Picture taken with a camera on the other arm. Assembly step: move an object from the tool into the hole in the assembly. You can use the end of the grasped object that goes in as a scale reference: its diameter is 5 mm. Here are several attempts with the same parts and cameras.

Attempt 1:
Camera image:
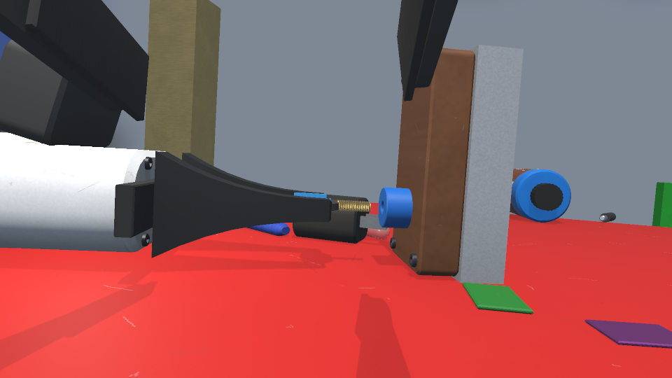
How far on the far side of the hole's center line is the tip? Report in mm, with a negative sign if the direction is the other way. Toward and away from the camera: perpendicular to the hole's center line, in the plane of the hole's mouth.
0.1

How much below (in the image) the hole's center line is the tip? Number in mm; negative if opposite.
0.1

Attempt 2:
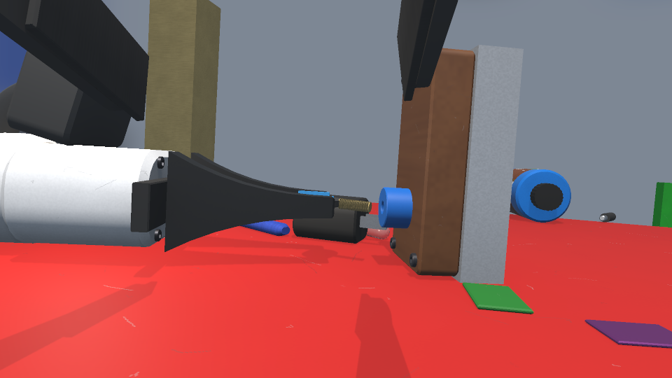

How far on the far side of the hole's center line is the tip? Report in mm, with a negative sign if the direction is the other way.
-1.2

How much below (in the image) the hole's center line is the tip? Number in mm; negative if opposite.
0.2

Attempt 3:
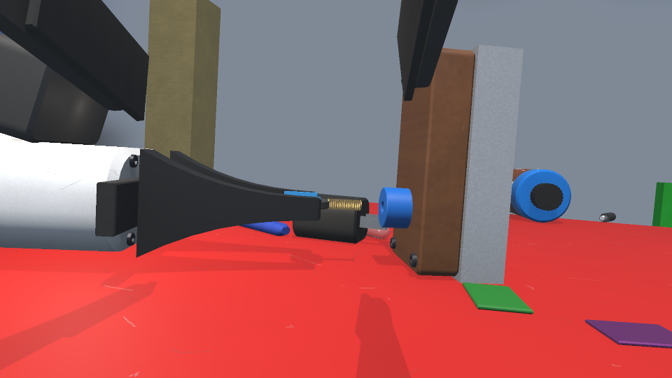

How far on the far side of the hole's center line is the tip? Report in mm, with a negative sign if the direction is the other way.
-2.3

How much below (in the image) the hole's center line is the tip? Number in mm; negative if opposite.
-0.3

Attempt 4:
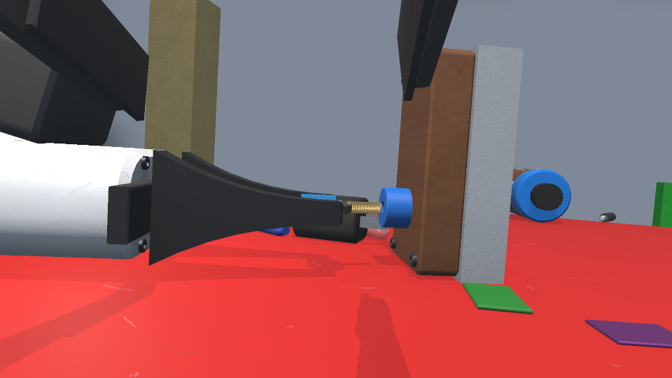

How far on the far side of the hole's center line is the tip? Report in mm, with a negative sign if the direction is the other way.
-8.3

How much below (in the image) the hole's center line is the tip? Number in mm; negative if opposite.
0.4

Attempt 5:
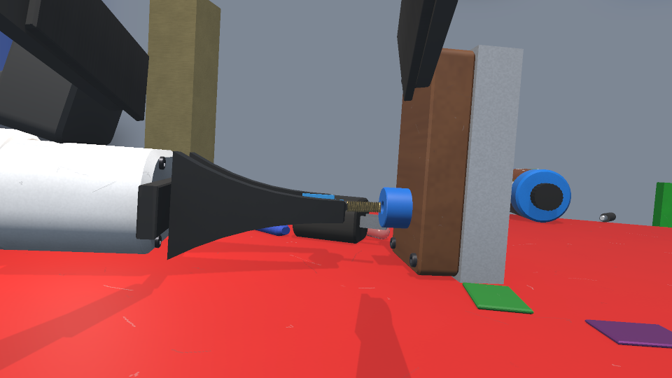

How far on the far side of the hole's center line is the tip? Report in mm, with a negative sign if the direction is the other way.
-5.2

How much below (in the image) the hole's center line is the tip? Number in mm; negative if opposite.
0.1

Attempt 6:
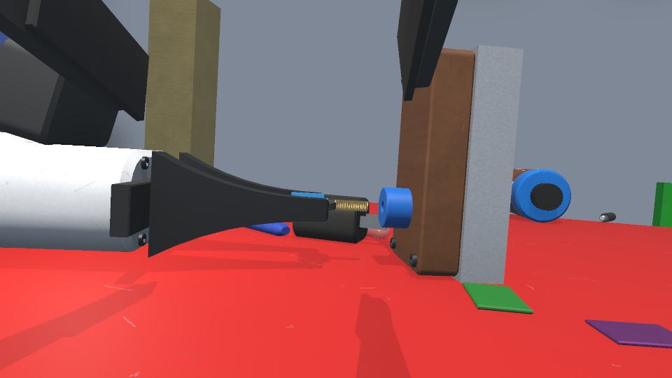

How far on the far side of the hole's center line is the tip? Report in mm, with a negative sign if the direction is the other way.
0.0

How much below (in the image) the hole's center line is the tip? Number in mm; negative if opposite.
0.0

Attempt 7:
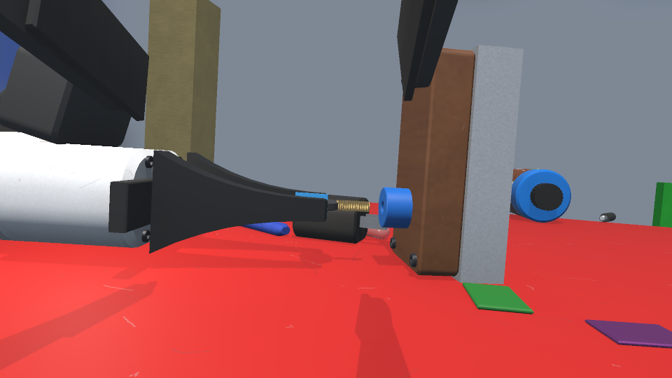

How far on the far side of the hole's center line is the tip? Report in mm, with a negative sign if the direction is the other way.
0.0

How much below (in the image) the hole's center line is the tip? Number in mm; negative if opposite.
0.1

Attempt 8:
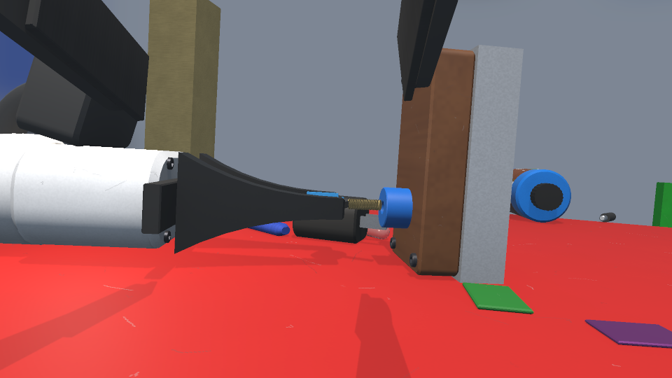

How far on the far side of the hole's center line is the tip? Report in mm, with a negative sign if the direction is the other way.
-2.6

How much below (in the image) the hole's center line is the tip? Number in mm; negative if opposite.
-0.9
